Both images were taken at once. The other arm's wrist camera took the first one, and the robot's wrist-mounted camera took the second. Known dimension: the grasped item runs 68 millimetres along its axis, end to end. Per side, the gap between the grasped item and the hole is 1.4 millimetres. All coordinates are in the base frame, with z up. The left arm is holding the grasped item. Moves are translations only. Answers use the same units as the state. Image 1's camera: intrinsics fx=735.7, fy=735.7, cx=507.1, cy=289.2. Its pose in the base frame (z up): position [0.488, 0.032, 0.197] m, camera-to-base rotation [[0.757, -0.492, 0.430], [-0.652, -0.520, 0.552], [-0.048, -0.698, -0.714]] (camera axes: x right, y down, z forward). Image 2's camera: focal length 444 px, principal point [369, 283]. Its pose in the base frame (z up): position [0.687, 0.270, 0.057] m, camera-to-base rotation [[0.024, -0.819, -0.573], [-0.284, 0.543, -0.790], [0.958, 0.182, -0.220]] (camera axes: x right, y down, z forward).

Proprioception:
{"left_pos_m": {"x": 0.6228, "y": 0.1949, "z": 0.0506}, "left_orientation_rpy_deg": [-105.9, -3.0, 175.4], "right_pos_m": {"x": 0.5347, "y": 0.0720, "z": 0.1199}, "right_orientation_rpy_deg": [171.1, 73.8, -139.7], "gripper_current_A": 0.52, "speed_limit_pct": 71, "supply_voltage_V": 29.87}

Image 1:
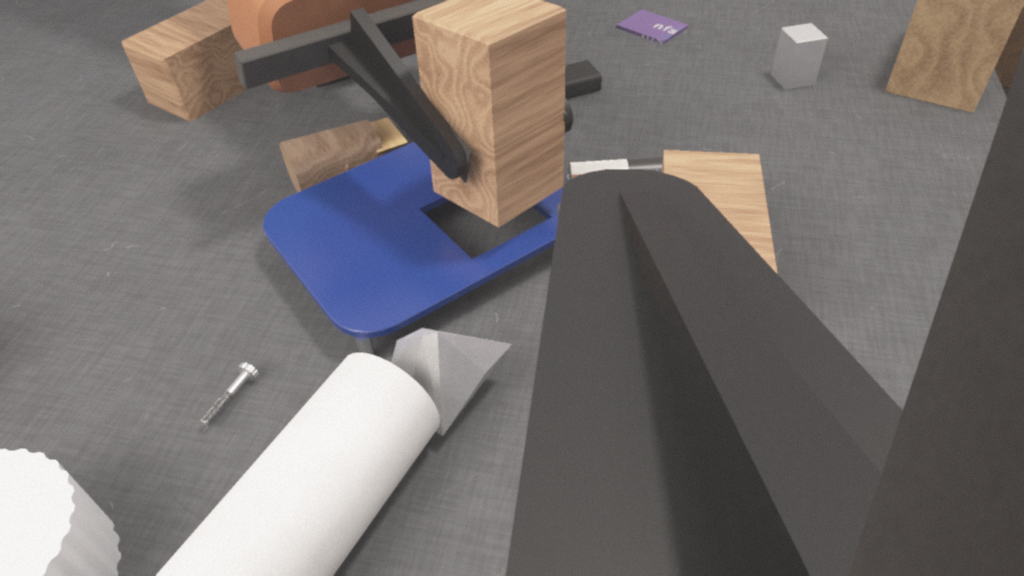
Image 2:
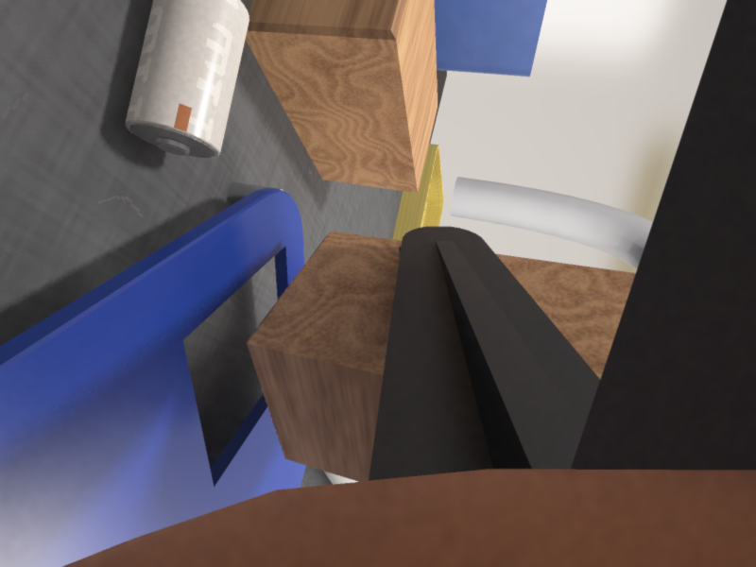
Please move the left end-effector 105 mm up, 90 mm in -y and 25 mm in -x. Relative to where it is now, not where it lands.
{"x": -0.0250, "y": -0.0900, "z": 0.1050}

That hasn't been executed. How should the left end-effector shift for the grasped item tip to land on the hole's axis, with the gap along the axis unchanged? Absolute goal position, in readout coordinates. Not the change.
{"x": 0.6185, "y": 0.1991, "z": 0.0506}
